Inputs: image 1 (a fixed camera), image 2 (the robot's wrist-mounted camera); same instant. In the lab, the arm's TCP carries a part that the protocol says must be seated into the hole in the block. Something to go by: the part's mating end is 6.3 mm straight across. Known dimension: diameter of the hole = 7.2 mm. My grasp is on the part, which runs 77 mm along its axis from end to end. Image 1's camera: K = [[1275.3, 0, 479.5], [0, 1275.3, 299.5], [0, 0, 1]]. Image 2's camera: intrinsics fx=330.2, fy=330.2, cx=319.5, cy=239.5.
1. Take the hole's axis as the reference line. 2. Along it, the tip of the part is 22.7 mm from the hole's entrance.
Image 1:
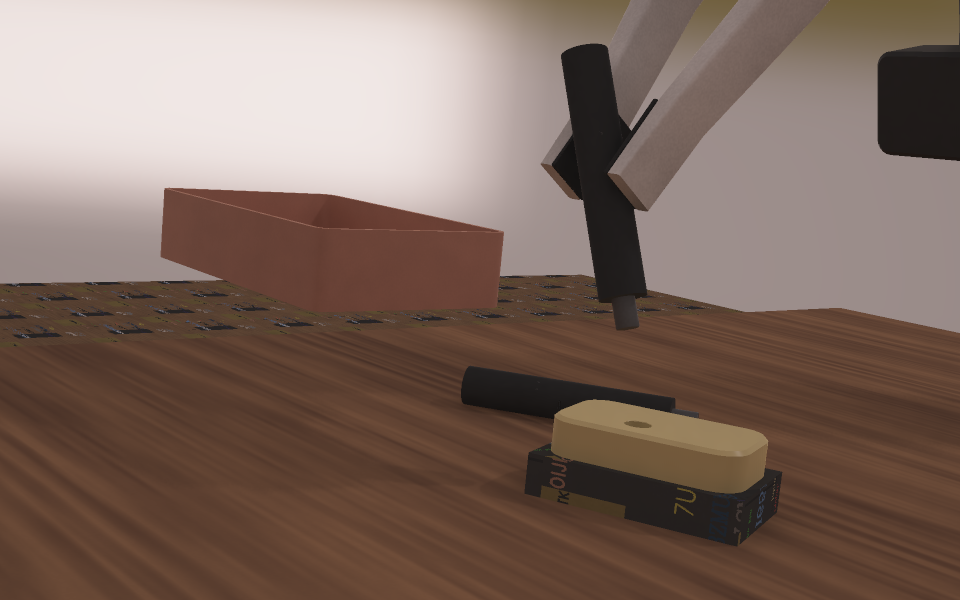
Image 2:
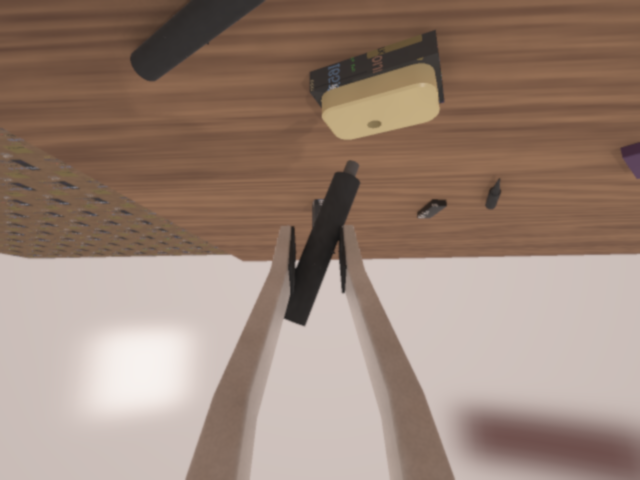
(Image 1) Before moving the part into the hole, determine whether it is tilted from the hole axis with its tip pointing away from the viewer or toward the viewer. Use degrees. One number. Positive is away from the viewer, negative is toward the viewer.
-16
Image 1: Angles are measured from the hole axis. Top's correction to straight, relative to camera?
16° toward the camera.
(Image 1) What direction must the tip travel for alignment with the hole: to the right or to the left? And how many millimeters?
right, 5.4 mm
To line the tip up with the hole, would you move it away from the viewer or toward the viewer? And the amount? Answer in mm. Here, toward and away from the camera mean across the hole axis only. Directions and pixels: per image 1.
toward, 11.1 mm
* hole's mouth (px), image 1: (637, 424)
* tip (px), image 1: (627, 328)
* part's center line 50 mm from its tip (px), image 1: (599, 147)
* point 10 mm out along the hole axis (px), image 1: (642, 386)
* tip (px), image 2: (353, 163)
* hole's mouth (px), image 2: (374, 124)
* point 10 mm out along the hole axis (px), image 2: (375, 143)
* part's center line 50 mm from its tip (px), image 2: (314, 262)
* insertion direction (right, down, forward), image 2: [-0.01, -0.98, 0.21]
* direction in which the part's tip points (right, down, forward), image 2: [0.36, -0.91, 0.20]
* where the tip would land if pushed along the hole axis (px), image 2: (351, 120)
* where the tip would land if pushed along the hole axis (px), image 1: (618, 412)
